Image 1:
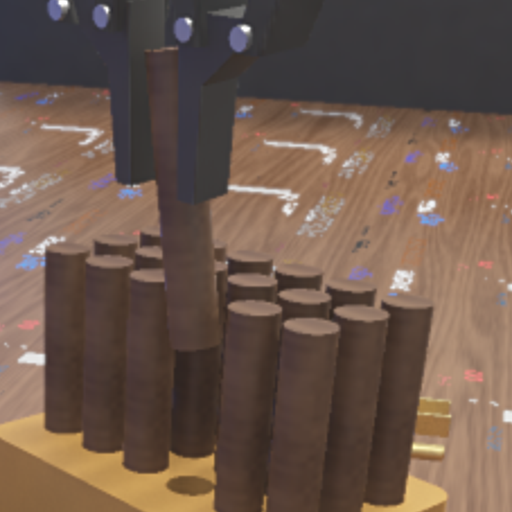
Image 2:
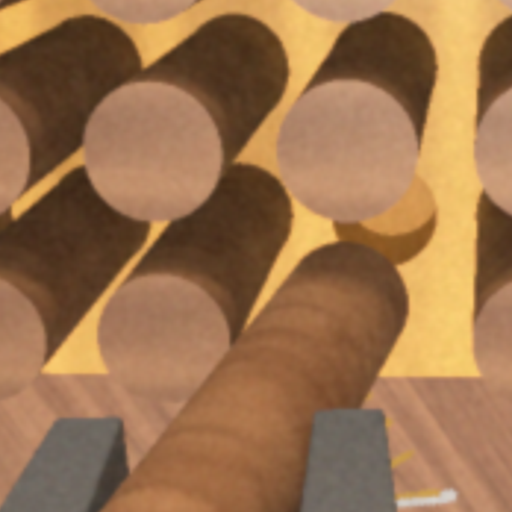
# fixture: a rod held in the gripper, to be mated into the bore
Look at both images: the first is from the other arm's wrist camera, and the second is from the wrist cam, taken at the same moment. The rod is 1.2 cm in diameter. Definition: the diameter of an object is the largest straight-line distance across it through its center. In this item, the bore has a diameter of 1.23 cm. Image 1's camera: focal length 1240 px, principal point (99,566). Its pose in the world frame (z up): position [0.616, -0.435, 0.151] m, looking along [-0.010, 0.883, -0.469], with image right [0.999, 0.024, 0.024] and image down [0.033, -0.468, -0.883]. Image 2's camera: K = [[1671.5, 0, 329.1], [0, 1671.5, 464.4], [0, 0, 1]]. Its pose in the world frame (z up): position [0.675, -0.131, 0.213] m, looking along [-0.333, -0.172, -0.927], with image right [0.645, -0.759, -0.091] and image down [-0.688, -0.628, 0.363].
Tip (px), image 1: (195,343)
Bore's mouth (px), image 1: (190,485)
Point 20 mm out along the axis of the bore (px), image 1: (195,410)
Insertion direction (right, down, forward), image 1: [-0.02, 0.88, 0.47]
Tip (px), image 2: (347,301)
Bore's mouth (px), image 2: (384,215)
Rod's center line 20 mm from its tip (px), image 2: (296,378)
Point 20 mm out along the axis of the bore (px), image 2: (372,258)
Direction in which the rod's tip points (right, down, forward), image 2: [0.23, -0.41, 0.88]
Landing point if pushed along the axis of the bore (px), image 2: (372,215)
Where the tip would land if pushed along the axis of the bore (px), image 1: (186,483)
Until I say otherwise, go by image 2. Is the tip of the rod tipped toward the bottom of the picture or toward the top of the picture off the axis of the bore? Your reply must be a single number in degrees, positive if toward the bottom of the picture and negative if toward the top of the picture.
-3.4
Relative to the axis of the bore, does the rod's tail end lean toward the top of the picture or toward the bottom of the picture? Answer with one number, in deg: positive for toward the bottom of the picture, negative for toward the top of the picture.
3.4
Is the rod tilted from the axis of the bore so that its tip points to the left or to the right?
Right
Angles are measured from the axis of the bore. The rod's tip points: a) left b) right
b
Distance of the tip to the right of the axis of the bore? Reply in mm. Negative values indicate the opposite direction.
-1
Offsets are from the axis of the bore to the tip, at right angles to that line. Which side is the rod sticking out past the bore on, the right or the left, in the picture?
left
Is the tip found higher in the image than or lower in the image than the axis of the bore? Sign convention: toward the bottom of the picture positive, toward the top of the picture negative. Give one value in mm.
0
